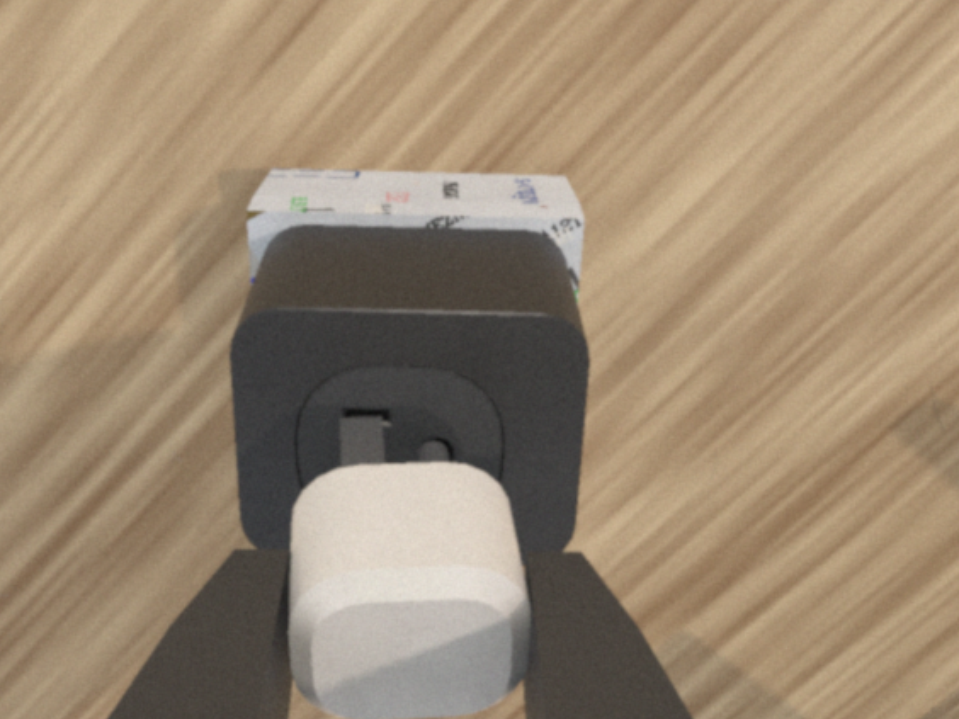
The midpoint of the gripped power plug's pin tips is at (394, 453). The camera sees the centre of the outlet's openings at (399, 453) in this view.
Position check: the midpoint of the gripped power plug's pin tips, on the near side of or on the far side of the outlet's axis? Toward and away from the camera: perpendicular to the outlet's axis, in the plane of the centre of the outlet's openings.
Near side

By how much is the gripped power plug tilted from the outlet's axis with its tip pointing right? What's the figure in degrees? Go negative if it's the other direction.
-5

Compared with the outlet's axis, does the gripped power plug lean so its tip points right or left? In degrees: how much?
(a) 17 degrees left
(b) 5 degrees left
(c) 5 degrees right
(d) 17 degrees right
b

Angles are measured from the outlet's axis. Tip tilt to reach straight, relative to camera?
6° away from the camera.

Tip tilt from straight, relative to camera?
6° toward the camera.

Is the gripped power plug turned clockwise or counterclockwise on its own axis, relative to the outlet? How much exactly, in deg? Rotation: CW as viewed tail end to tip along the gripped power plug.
Counterclockwise, 1 degree
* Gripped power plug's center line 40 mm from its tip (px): (409, 625)
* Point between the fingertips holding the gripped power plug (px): (409, 593)
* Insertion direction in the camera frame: [-0.01, -0.48, 0.88]
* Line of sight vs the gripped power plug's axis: 34 degrees
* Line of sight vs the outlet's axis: 28 degrees
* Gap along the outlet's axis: 2 mm
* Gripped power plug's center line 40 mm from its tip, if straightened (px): (384, 599)
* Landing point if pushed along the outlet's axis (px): (395, 448)
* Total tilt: 8 degrees
